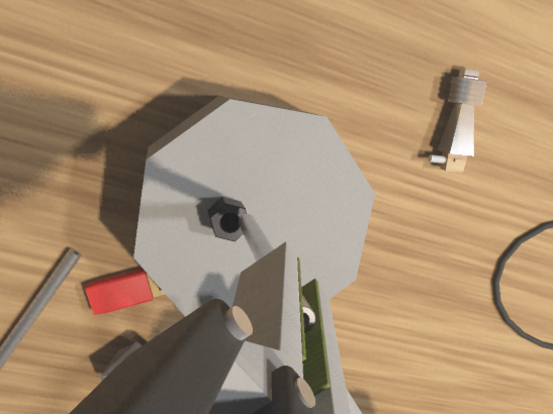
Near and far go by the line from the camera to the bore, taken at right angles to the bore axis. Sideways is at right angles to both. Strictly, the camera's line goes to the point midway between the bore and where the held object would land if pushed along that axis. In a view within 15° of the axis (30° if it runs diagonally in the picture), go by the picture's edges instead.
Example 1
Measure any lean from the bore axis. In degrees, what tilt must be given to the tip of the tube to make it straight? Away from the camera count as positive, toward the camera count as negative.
-3°
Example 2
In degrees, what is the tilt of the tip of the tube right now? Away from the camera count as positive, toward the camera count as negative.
+3°
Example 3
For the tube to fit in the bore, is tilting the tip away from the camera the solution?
No
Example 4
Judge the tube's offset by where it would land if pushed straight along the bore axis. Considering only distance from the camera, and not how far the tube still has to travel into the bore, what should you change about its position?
Move it farther from the camera
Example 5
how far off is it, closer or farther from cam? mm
closer, 0.7 mm
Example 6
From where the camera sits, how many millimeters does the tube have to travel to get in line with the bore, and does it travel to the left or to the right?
6.1 mm, to the left
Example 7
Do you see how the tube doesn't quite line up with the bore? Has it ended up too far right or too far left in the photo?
It's ended up too far right.
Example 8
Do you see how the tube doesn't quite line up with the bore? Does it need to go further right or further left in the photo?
It needs to go further left.
